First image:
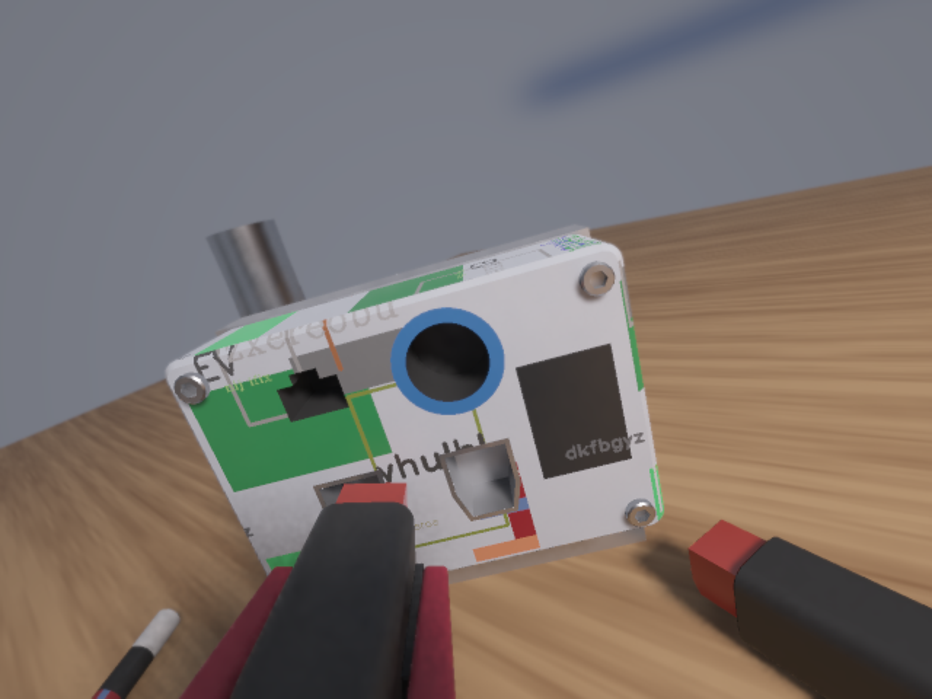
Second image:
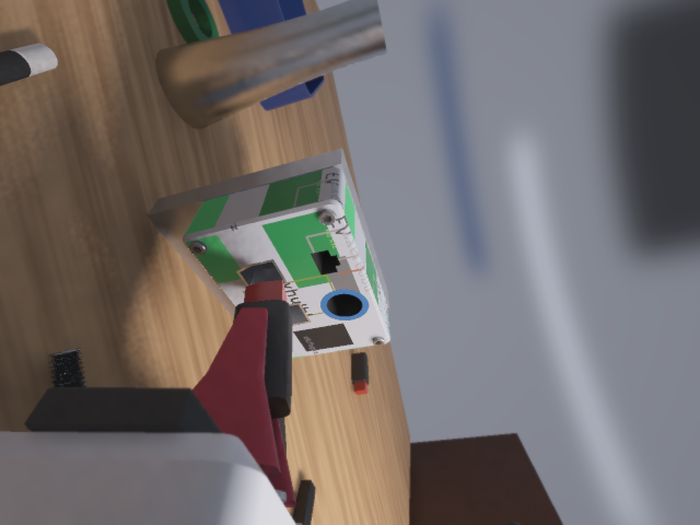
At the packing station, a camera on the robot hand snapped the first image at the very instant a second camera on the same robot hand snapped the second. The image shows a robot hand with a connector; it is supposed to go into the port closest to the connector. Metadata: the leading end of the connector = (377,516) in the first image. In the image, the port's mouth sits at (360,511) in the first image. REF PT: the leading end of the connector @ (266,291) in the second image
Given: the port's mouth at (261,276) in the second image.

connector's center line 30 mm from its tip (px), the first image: (344,640)
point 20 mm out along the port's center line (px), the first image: (334,589)
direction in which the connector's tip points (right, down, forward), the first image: [-0.04, -0.20, 0.98]
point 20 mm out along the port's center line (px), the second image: (250,315)
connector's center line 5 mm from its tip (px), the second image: (265,300)
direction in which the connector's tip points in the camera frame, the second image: [-0.11, -0.71, 0.70]
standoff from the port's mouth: 0.42 cm
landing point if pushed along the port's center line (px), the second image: (268,283)
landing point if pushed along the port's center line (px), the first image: (380,503)

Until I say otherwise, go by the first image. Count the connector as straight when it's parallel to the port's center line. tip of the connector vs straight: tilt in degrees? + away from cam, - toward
+7.0°

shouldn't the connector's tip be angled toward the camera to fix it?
yes

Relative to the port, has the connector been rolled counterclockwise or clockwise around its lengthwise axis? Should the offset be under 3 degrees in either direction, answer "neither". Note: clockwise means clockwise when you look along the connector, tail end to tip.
clockwise

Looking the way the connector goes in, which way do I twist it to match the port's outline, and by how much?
Counterclockwise, 15.4°

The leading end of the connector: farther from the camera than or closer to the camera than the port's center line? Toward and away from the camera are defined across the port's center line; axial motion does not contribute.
closer

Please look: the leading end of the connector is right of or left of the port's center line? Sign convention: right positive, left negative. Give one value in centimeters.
0.36

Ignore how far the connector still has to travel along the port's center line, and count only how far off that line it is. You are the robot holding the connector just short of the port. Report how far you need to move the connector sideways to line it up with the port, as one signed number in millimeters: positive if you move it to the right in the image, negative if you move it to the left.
-3.6 mm
